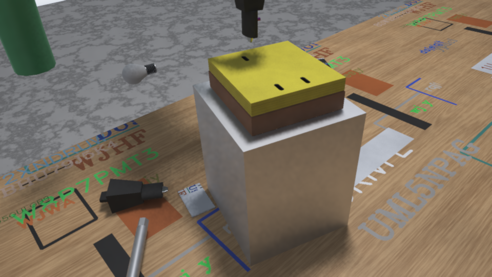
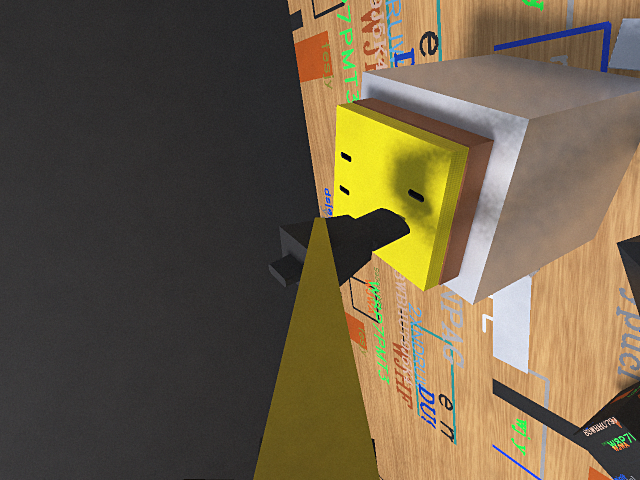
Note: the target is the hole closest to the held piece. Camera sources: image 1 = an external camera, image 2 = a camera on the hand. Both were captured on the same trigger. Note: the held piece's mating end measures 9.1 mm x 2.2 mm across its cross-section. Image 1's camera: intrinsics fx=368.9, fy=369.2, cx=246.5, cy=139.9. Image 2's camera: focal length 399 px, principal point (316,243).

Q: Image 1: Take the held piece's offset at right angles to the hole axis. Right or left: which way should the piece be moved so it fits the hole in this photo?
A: left
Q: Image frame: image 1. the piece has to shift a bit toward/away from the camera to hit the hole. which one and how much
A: toward, 5.8 mm
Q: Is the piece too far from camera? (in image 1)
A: Yes
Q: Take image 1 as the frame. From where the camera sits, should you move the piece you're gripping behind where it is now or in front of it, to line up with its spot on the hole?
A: In front
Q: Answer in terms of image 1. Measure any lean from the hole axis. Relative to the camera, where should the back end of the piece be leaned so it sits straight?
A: Toward the camera
